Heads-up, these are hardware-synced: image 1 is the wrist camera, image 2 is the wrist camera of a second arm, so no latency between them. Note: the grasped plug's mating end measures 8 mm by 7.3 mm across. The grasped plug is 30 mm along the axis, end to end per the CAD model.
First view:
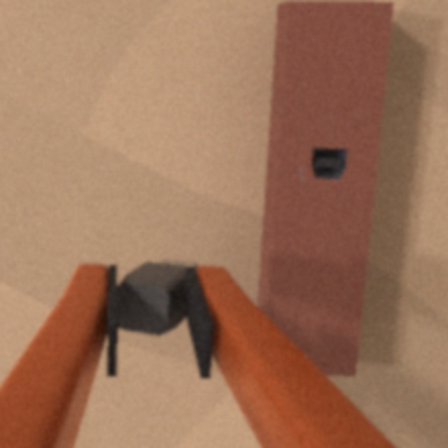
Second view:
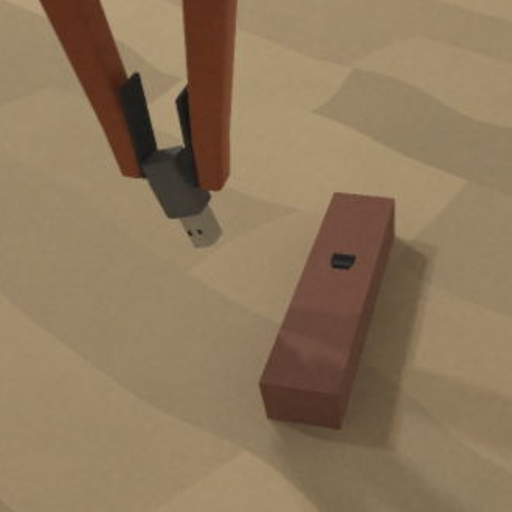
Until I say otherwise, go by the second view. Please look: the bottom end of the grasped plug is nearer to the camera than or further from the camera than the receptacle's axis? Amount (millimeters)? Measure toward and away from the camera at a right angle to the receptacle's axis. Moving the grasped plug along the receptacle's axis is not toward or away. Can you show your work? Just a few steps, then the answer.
The second view: tip at (207, 241), receptacle at (342, 261)
The first view: tip at (181, 275), receptacle at (328, 163)
Let g be the gap along the axis, d the offset away from the second view's camera, and s the offset to the right in the second view
s ≈ -42.4 mm
In the second view it looks 9.2 mm out along the axis: 0.74 g + 0.66 d + 0.08 s = 9.2
In the first view it looks -8.9 mm out along the axis: 0.27 g - 0.82 d + 0.5 s = -8.9
Solving: g = 23.5 mm, d = -7.3 mm
Answer: 7.3 mm nearer
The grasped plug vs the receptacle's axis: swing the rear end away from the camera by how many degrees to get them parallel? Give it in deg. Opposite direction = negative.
-11
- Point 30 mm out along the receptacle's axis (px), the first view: (360, 188)
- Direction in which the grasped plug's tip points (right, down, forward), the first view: [0.37, -0.12, 0.92]
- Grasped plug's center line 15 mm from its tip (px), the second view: (185, 199)
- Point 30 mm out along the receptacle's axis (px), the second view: (336, 191)
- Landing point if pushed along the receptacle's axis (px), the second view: (221, 294)
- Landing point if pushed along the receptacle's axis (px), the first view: (179, 247)
